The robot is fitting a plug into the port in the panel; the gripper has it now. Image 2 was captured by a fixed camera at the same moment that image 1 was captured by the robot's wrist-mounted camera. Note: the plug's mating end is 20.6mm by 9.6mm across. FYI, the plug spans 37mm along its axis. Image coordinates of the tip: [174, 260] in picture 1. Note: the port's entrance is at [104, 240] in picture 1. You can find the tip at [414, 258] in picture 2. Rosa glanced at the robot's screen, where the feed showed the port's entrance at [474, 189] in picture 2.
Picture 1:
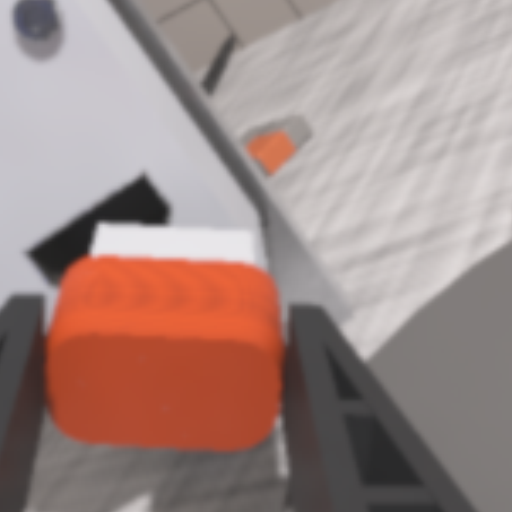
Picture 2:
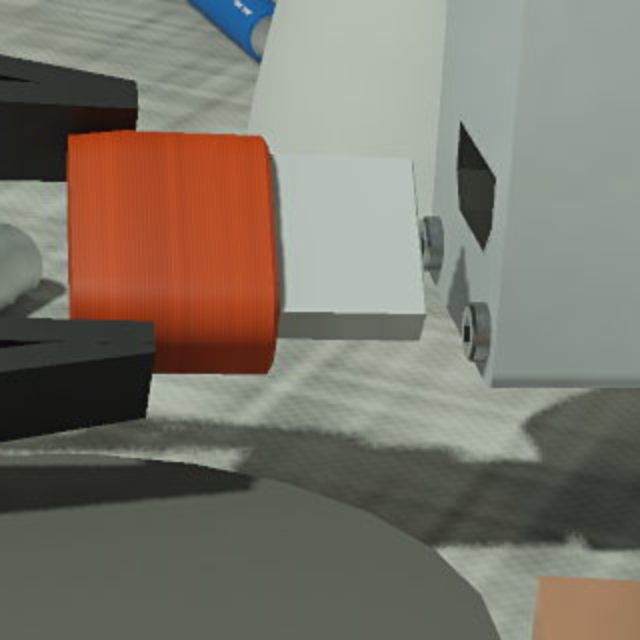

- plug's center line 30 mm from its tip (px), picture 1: [165, 361]
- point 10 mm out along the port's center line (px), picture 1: [99, 266]
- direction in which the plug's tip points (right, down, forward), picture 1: [-0.02, -0.32, 0.95]
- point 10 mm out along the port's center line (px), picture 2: [388, 187]
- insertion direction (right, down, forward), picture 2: [0.94, -0.02, 0.34]
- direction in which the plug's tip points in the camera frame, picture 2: [0.95, -0.01, 0.31]
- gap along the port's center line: 8.1 mm
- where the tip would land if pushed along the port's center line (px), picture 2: [485, 259]
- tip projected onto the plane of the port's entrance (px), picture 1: [174, 239]
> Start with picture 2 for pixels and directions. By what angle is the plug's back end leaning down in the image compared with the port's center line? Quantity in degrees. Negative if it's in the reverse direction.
0
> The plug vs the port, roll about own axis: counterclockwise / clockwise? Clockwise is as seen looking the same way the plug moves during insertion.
clockwise
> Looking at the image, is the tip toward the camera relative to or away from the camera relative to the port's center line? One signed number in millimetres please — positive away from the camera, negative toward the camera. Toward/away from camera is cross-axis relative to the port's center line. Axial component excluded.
-6.0
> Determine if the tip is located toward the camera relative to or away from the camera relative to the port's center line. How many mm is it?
toward, 6.0 mm
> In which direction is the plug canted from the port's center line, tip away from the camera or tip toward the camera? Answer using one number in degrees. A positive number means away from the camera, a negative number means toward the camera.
-2
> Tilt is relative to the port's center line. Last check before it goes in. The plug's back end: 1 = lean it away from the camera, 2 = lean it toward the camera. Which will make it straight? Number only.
2
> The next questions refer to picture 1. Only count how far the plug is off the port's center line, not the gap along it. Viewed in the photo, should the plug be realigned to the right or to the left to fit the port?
Left
